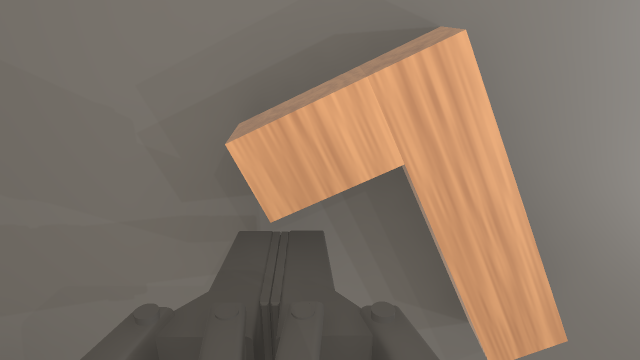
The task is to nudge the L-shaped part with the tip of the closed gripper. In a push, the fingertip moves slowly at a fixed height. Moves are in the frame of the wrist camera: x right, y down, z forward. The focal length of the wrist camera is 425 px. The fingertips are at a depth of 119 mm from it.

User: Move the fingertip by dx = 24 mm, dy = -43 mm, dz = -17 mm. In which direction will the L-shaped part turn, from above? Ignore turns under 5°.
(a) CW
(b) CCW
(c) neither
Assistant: a

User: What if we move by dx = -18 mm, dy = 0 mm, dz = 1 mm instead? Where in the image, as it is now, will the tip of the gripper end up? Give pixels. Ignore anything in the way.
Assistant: [217, 260]
